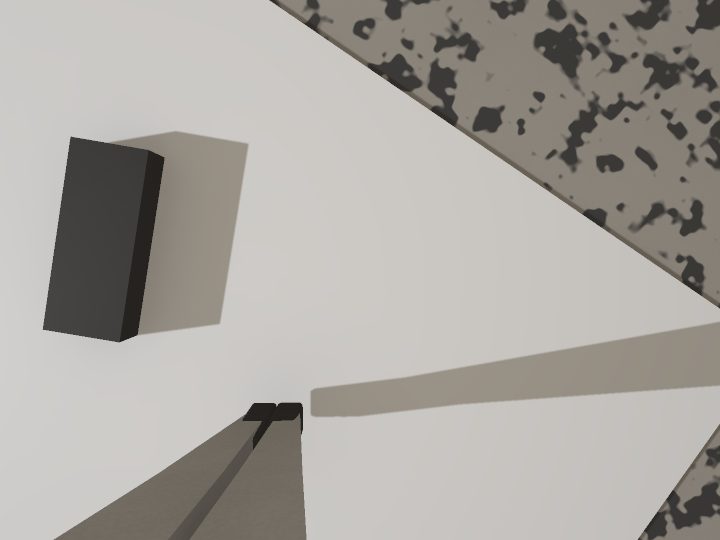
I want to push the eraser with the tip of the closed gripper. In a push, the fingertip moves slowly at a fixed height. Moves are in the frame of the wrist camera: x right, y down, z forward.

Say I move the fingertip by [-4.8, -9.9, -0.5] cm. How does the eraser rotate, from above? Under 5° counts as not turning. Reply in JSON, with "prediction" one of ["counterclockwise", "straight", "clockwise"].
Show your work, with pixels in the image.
The push goes from [277, 417] to [109, 82].
In the image, it goes mostly up.
The center of mass is at [105, 240].
The push's line passes right of the center of mass.
Pushing up, right of the center of mass, turns it counterclockwise.
Answer: {"prediction": "counterclockwise"}
